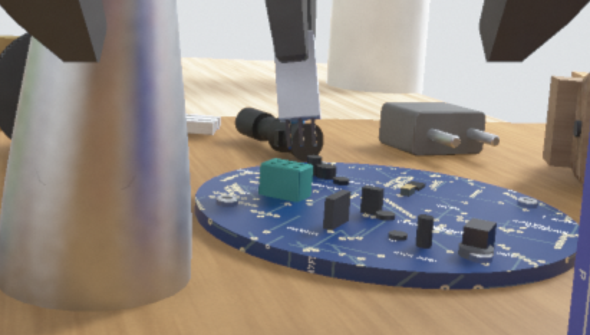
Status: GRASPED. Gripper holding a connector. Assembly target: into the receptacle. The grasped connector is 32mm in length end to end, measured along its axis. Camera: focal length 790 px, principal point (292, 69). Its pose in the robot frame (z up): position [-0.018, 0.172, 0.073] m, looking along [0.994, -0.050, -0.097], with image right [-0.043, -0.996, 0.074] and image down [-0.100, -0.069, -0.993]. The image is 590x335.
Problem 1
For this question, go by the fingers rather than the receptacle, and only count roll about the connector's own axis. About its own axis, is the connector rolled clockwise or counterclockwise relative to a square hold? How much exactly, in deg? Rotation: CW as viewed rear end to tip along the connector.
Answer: counterclockwise, 4 degrees

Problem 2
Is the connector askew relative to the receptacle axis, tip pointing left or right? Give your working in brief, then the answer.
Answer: Tip at (302, 146)
20 mm back along its center line: (296, 76)
If it were straight, that would be at (307, 75)
The difference has a component of 10.6 px left
At about 3.58 px/mm, that's 10.6 / 3.58 = 3.0 mm
Its rear end leans asin(3.0 / 20) = 9° that way, so its tip points right
Answer: right

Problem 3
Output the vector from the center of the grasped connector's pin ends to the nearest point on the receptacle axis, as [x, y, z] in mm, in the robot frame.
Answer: [-4.5, 4.1, 0.0]

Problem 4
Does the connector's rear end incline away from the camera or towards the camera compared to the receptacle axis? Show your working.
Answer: If it were straight, the connector would be seen about 79° from end-on
It's seen about 96° from end-on
Its rear end leans 96 - 79 = 17° away from the camera, so its tip points towards the camera
Answer: away

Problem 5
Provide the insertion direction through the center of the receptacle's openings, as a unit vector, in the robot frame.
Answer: [0.00, 0.00, -1.00]

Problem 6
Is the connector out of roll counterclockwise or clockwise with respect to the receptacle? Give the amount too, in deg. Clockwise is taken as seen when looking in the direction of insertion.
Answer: counterclockwise, 22 degrees

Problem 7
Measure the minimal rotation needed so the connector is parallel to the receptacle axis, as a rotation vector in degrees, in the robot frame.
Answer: [8, -17, 0]

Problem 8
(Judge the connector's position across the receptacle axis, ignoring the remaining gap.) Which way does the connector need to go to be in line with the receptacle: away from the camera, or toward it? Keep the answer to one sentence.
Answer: It needs to go toward the camera.

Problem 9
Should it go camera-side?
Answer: Yes.

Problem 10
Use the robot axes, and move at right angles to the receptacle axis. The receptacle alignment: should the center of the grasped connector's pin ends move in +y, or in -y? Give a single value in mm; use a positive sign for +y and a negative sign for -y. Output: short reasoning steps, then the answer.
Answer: Move right ≈ -3.8 mm, along [-0.06, -1.00, 0.00]
Move away from the camera ≈ -4.8 mm, along [1.00, -0.06, 0.00]
y: -3.8 × -1.0 + -4.8 × -0.06 = 4.1 mm
Answer: +4.1

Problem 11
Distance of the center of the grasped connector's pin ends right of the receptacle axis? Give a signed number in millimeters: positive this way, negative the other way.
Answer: +3.8

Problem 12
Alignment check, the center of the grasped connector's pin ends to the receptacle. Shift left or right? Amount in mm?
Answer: left, 3.8 mm

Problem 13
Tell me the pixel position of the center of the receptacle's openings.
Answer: (286, 163)

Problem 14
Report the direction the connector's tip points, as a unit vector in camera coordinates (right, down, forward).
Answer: [0.07, 0.98, -0.20]

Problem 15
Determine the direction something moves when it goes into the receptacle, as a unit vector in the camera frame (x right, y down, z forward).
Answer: [-0.07, 0.99, 0.10]

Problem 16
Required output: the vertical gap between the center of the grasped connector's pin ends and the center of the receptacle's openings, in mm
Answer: 4.1 mm

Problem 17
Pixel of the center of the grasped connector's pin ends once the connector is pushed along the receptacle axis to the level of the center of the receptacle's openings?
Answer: (301, 161)

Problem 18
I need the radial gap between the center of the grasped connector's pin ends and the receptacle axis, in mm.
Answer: 6.1 mm
